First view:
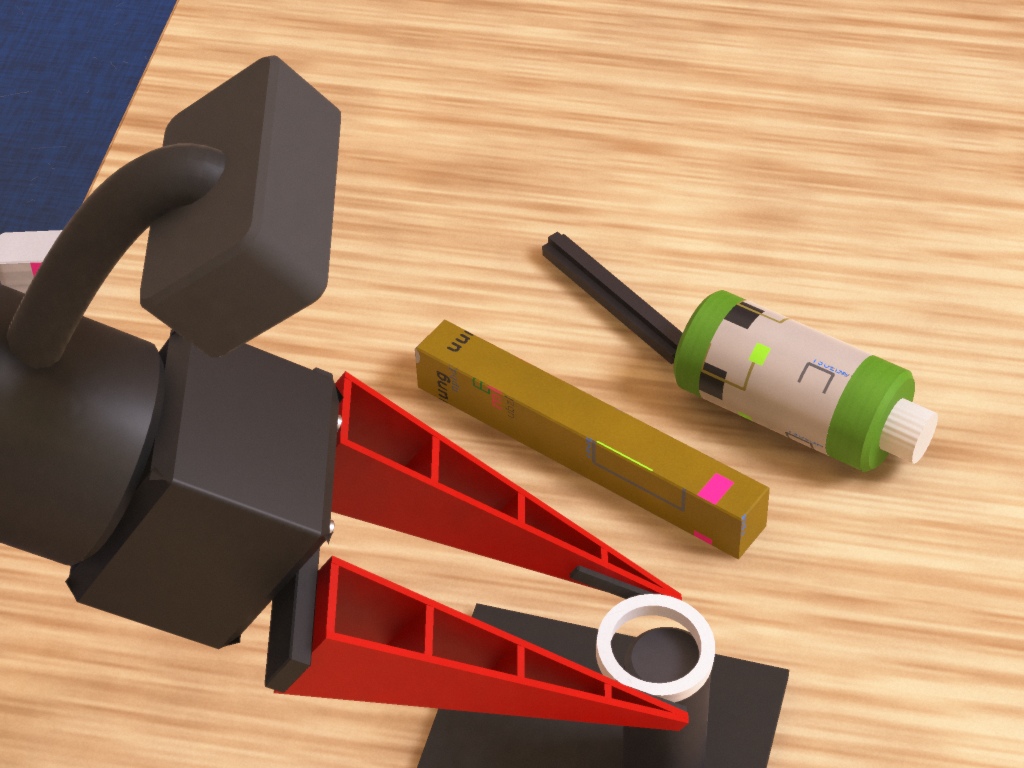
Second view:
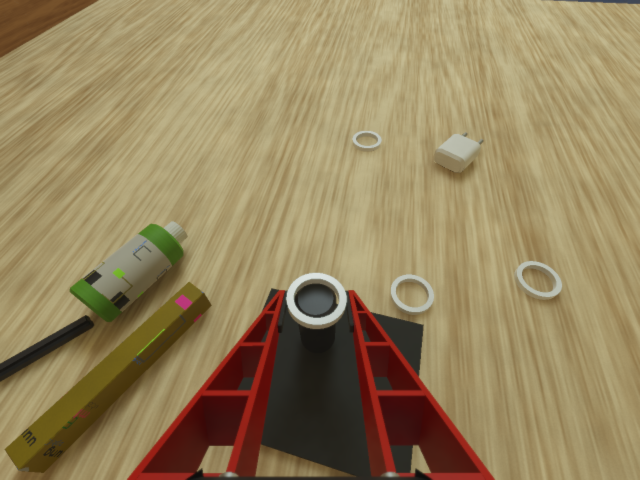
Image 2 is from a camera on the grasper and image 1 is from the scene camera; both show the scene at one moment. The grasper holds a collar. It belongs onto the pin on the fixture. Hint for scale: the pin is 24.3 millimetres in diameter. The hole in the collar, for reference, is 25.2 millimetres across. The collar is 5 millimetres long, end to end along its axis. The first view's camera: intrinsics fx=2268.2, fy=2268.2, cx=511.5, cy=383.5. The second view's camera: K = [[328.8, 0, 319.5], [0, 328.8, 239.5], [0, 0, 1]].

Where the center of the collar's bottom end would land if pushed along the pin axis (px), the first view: (654, 659)
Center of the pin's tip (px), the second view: (315, 298)
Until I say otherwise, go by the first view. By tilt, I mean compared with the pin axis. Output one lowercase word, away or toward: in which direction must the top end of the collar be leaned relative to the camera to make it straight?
away
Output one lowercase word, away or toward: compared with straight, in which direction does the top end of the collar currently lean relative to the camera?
toward
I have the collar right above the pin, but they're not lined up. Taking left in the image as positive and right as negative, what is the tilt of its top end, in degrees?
-5°
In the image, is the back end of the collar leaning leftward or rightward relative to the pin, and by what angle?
Rightward, 5°
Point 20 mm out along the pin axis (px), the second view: (314, 280)
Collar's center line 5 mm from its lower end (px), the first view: (656, 644)
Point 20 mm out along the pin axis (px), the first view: (669, 615)
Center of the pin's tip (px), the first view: (667, 657)
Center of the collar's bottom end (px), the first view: (654, 653)
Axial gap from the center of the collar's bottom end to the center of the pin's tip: 0.3 cm
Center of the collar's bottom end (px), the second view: (316, 302)
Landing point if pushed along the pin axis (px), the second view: (316, 304)
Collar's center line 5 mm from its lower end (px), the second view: (316, 297)
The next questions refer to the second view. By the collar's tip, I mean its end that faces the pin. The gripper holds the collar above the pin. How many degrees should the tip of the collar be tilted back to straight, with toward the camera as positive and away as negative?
-4°
